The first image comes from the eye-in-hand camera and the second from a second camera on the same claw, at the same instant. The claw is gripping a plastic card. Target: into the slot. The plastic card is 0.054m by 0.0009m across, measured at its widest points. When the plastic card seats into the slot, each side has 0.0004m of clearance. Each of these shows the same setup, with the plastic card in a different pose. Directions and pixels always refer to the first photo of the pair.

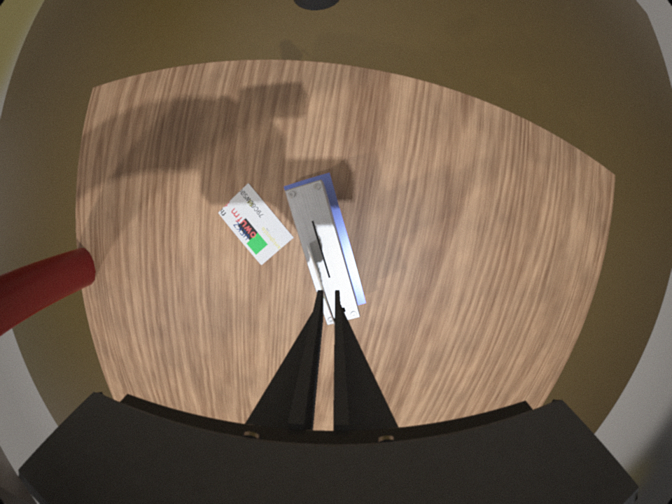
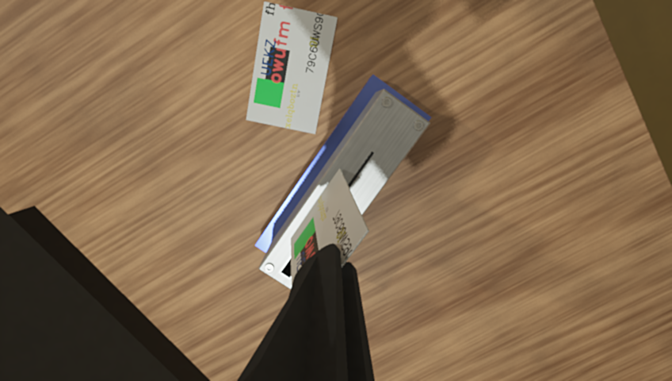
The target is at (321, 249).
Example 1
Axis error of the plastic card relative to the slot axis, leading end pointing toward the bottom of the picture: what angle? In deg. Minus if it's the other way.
+1
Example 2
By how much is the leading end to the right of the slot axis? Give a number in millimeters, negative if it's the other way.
-5.1
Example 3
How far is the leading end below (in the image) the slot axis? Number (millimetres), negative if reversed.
+21.0
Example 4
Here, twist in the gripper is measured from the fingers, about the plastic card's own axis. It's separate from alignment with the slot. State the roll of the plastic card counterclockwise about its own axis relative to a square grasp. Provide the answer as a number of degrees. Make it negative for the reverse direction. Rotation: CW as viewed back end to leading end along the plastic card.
+16
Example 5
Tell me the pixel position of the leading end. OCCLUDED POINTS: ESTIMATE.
(315, 272)
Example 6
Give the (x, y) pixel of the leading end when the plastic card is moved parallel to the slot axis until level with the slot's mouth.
(315, 272)
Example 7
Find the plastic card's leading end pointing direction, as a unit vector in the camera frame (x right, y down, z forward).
[-0.18, -0.19, 0.96]

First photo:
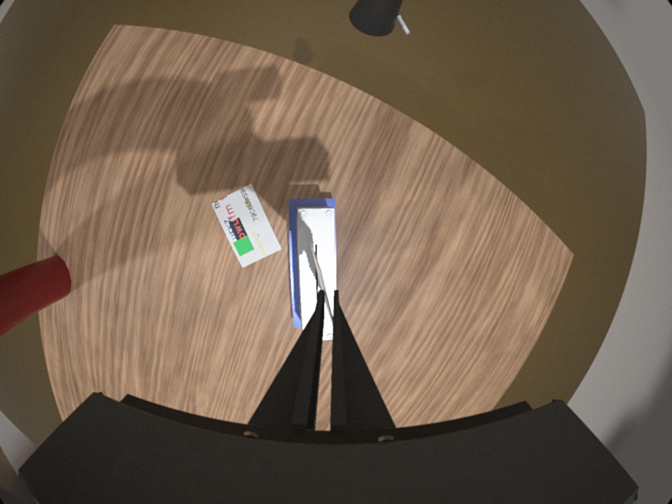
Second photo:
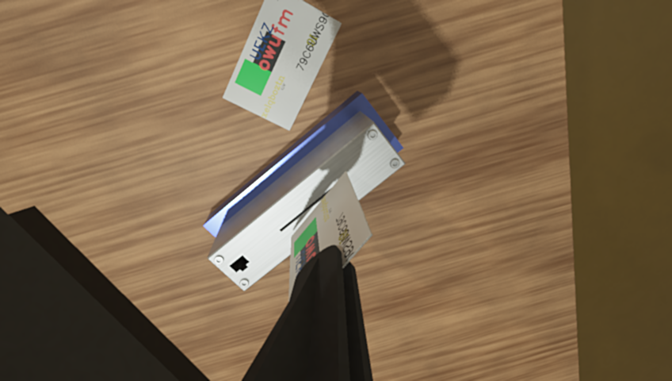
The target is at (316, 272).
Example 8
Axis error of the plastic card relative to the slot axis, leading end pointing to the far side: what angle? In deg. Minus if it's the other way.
-1
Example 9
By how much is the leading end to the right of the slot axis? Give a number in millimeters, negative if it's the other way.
+1.2
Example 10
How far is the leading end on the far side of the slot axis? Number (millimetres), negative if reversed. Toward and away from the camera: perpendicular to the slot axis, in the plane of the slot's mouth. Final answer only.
-3.2
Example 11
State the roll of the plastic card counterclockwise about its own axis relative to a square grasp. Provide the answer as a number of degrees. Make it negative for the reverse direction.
+12
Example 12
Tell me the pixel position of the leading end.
(317, 270)
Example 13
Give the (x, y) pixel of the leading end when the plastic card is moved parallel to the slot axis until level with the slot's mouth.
(316, 269)
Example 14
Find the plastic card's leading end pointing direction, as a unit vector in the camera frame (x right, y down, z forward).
[-0.16, -0.22, 0.96]

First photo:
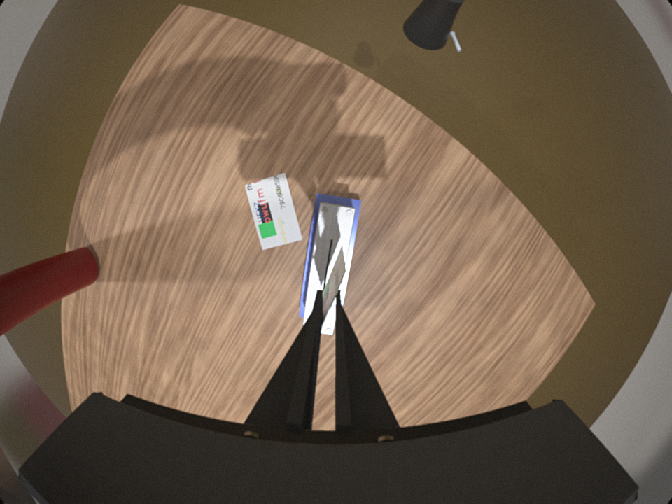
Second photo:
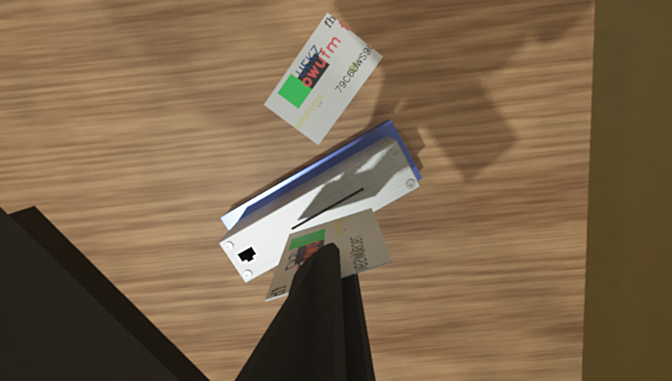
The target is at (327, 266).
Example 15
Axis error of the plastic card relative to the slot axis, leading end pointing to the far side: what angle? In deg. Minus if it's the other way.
0
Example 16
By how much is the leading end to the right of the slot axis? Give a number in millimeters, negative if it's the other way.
+4.3
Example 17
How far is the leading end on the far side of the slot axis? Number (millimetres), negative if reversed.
+0.2
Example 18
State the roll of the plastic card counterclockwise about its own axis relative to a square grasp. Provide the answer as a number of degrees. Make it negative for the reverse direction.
-21
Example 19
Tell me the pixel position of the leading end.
(331, 271)
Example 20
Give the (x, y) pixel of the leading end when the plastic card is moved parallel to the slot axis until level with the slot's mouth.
(331, 267)
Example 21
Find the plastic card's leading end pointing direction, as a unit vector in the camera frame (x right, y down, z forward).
[0.00, -0.20, 0.98]

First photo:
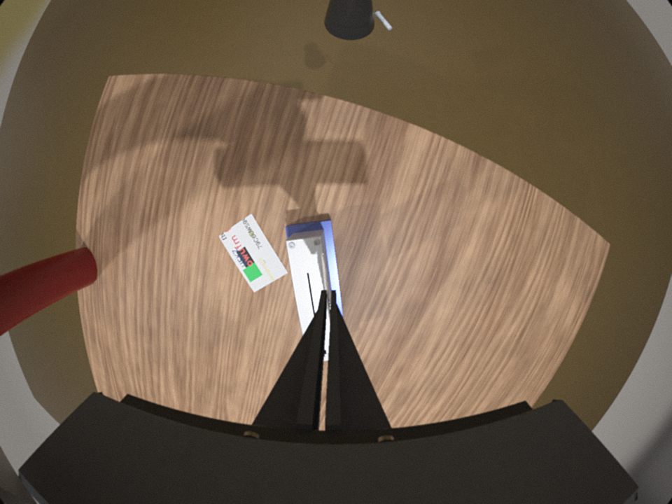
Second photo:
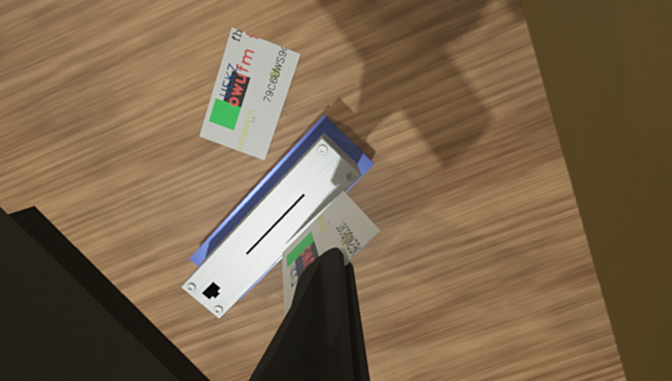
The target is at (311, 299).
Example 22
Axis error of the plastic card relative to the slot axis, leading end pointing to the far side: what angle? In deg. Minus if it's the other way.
+8
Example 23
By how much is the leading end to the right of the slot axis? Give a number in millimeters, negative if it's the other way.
+8.5
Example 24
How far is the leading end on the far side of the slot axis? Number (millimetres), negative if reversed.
-23.4
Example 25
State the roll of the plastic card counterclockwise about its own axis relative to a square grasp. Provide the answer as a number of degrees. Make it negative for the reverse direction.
+5
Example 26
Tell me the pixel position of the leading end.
(324, 280)
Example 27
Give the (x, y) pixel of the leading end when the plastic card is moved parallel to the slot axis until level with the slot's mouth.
(324, 278)
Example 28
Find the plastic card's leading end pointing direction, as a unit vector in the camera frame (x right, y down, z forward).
[-0.08, -0.08, 0.99]

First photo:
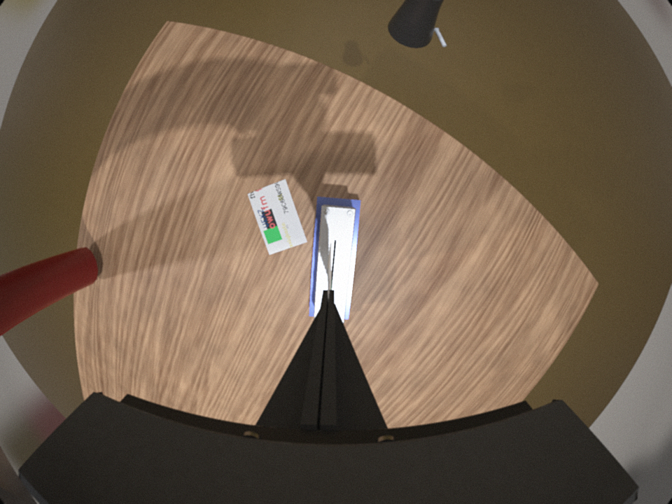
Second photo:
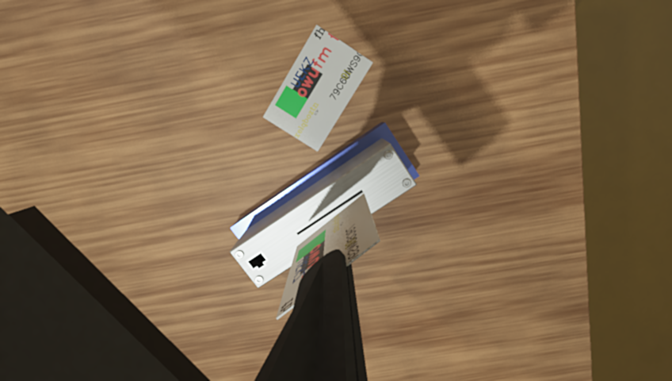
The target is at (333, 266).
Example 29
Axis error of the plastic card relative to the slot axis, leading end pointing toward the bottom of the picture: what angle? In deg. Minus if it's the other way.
0
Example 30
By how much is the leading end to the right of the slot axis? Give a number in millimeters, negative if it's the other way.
-1.6
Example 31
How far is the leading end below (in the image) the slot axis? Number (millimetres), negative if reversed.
-2.6
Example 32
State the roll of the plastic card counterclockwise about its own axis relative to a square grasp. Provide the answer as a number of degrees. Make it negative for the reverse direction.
0
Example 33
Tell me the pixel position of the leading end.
(331, 271)
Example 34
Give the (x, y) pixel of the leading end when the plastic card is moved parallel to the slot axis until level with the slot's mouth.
(331, 263)
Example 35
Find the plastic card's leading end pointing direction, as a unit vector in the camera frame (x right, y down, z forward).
[0.00, -0.21, 0.98]

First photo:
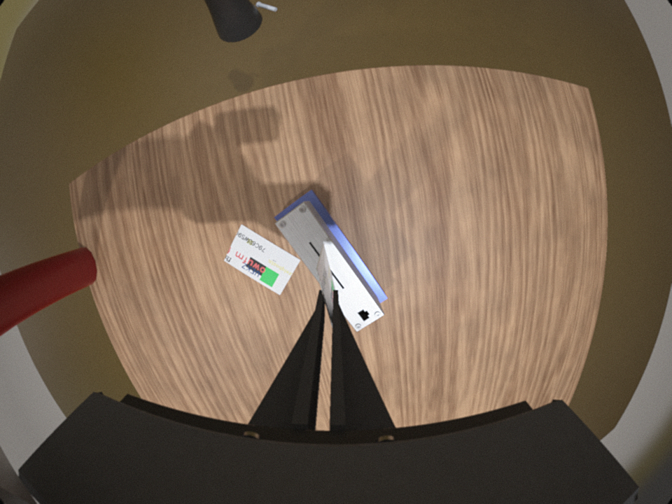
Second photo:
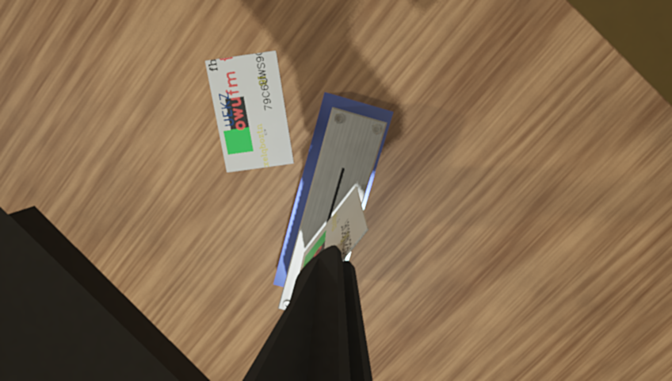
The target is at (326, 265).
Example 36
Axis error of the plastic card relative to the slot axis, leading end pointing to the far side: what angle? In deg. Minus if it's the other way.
0
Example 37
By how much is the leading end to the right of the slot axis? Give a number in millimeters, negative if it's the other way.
+4.0
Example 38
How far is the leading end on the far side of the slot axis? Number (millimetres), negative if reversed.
+3.9
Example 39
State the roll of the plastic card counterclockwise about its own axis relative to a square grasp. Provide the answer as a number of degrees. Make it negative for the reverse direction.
+14
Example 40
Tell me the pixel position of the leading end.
(330, 271)
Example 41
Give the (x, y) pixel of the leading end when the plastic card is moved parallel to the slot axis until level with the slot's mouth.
(330, 270)
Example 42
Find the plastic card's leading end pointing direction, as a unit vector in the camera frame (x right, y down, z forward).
[0.00, -0.21, 0.98]
